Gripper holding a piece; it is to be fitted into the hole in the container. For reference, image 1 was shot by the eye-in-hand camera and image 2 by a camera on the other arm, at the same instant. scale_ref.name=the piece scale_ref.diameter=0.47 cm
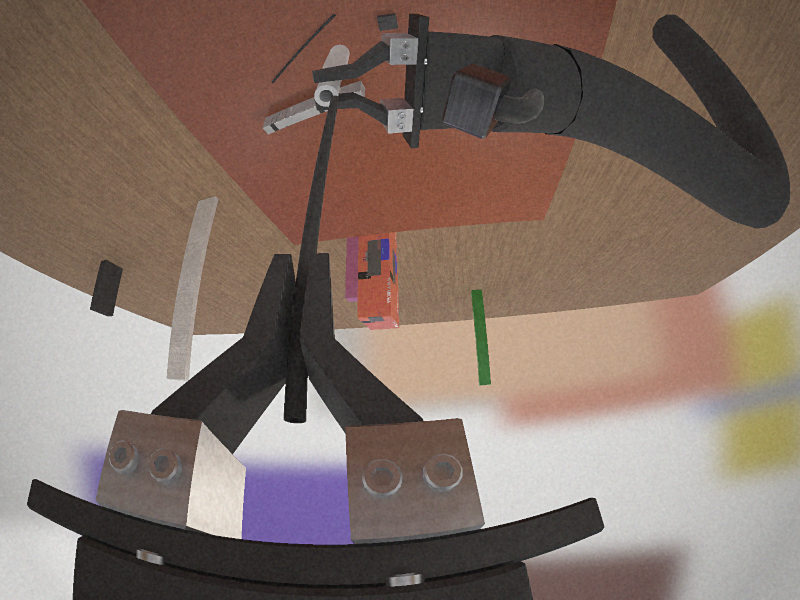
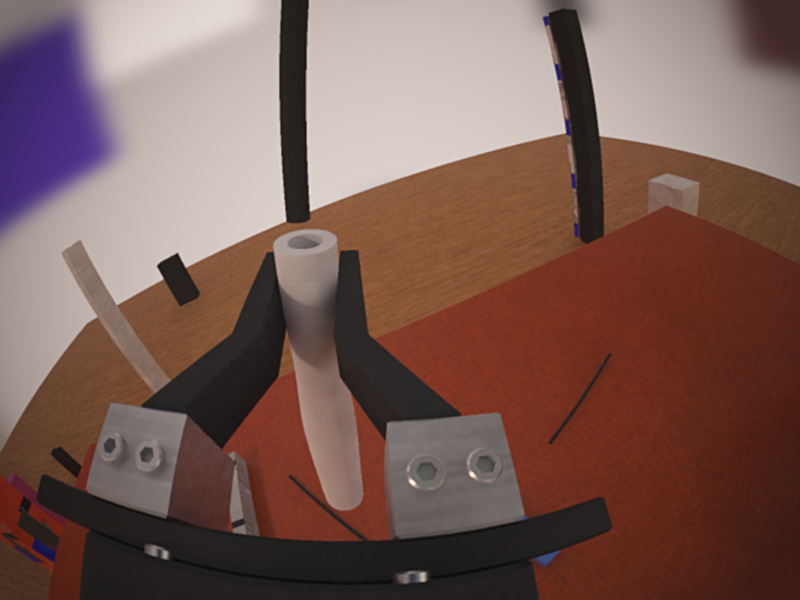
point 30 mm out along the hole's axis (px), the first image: [320, 114]
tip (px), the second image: [298, 219]
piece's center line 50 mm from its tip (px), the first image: [327, 136]
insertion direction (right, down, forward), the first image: [-0.09, -0.79, 0.60]
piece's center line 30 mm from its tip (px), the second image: [293, 58]
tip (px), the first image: [335, 99]
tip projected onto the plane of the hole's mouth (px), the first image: [335, 95]
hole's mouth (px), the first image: [326, 96]
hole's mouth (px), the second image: [305, 241]
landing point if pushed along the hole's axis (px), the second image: [301, 252]
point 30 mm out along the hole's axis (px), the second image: [298, 97]
